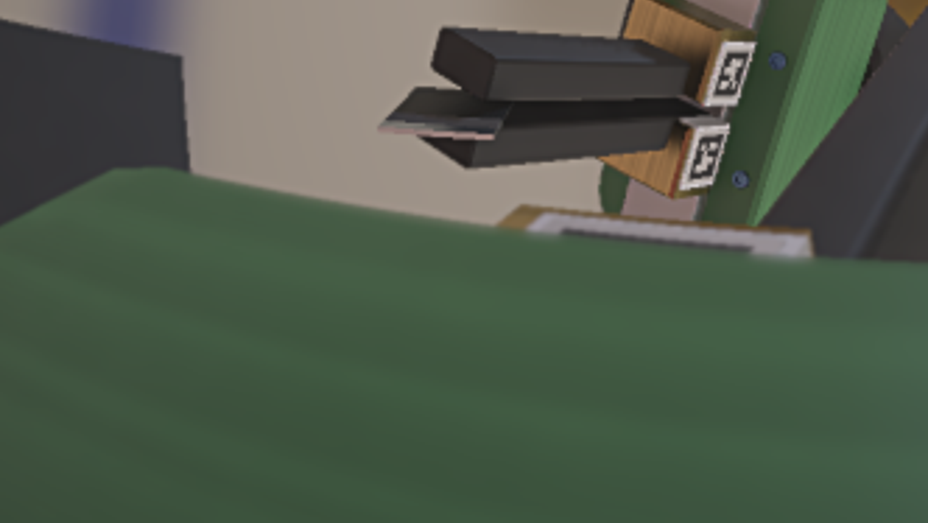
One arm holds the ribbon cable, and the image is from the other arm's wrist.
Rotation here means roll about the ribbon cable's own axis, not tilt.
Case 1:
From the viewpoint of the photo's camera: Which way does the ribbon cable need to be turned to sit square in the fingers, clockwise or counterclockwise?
clockwise
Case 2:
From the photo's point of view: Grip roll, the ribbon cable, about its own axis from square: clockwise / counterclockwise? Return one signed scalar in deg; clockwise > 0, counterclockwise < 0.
-16
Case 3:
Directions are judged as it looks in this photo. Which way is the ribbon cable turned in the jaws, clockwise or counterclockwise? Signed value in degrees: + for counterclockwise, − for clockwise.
16
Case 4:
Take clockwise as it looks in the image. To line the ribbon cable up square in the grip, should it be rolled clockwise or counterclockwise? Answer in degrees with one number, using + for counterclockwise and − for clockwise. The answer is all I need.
-16
